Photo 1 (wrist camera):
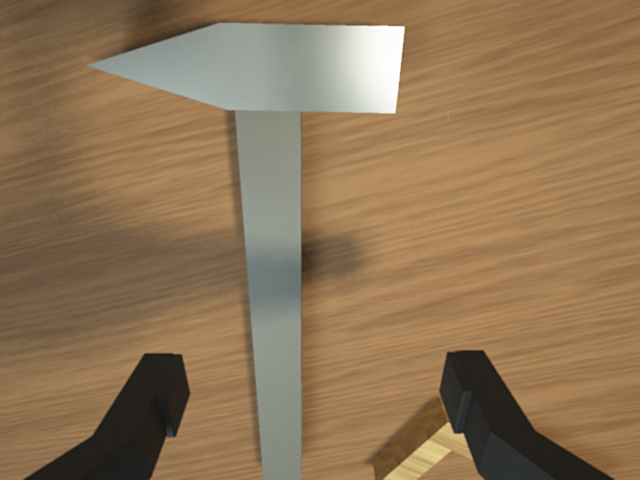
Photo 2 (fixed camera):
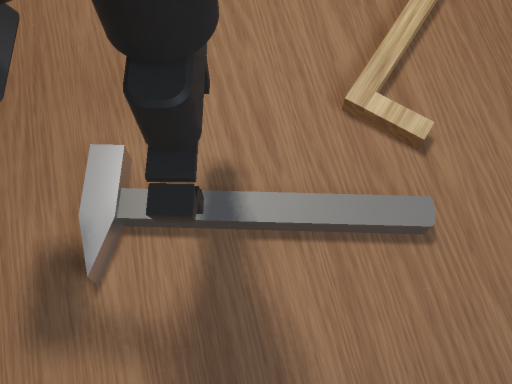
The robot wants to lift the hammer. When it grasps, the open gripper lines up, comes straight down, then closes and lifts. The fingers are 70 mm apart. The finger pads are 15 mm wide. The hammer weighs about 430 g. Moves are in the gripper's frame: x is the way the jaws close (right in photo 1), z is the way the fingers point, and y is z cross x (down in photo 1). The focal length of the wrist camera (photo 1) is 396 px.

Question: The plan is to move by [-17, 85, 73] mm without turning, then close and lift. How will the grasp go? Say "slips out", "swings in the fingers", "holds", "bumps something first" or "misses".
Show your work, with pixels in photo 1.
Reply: Open fingertips: [217, 385] and [347, 383]
Their height above the table: 8 mm
Way in: clear.
The fingers overlap it by 11 mm from their tips.
Width at the pads: 22 mm
Once gripped, the pads press on it head-on.
Weight: about 430 g
Center of mass: [278, 114], 141 mm horizontally from the middle of where it's gripped
That's more twist than the pads can resist.
Answer: swings in the fingers
